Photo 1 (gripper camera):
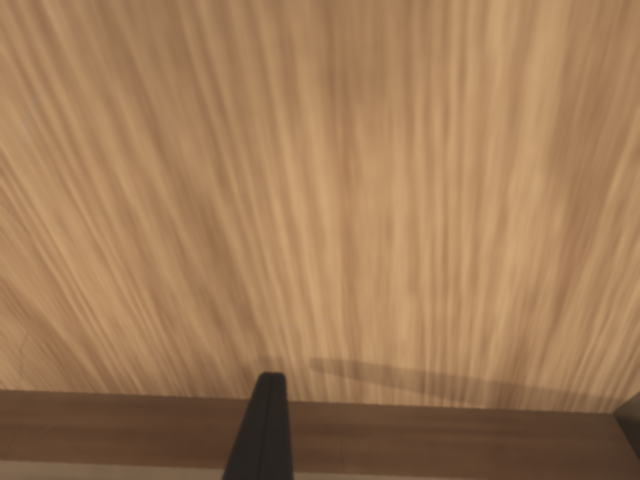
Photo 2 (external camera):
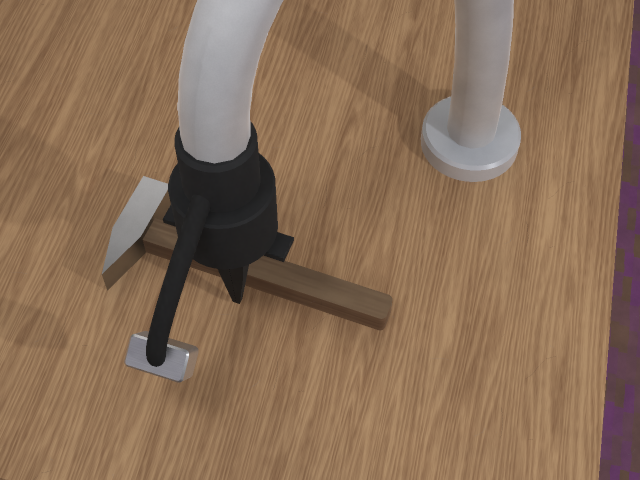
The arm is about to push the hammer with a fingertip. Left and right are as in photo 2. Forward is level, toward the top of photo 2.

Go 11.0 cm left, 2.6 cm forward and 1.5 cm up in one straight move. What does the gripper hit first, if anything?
The hammer
